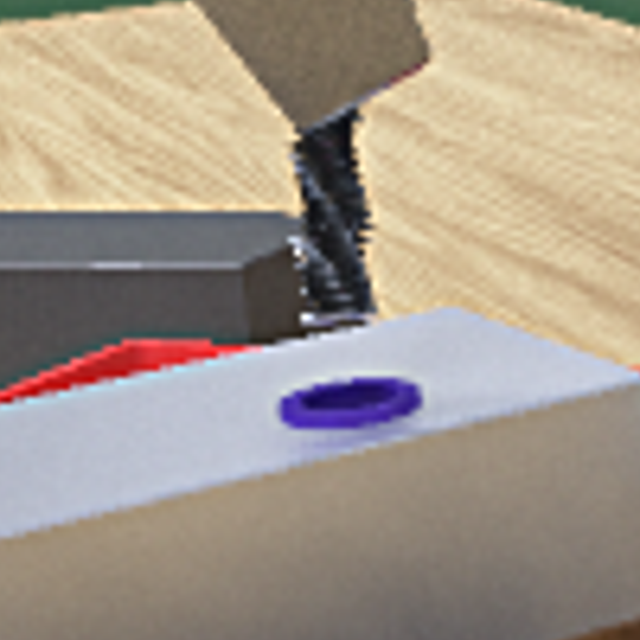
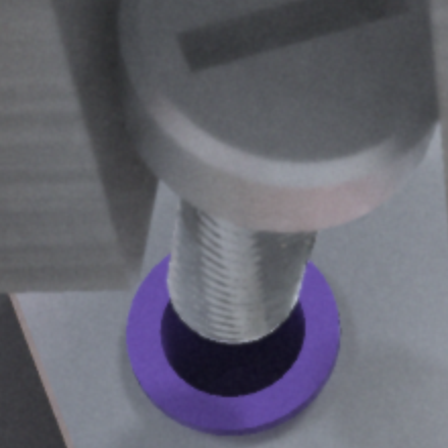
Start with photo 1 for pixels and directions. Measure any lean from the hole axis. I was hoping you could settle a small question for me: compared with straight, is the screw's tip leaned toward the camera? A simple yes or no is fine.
Yes
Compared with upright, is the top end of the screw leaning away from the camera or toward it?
away
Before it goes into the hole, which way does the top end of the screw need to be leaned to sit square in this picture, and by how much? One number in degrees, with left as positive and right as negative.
1.7°
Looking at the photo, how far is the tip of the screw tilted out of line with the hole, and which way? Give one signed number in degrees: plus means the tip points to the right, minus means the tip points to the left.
-1.7°
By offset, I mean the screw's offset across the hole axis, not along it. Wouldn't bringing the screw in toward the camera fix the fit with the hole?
Yes
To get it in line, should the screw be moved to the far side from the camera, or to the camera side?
To the camera side, 0.7 mm.
